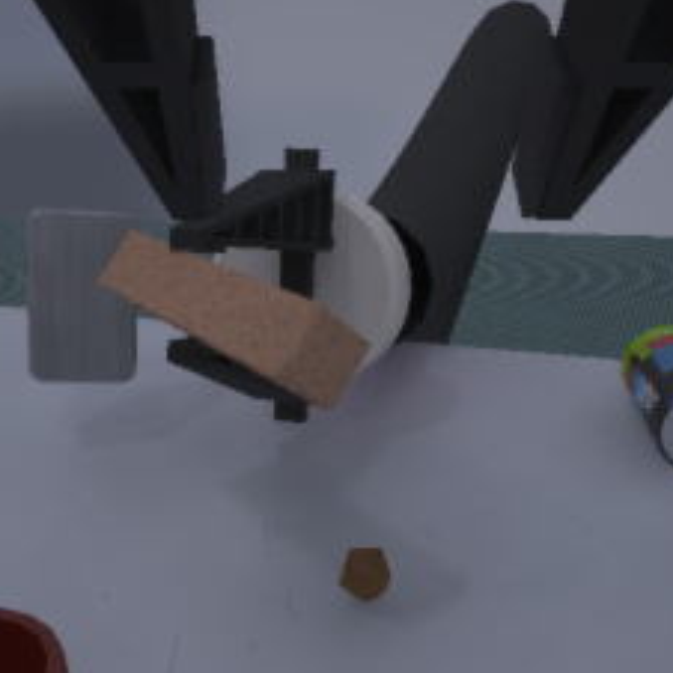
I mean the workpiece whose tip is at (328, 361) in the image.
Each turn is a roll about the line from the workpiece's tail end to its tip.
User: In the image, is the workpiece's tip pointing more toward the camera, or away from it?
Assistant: Toward

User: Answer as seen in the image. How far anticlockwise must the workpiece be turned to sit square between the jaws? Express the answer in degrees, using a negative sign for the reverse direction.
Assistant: 29.6
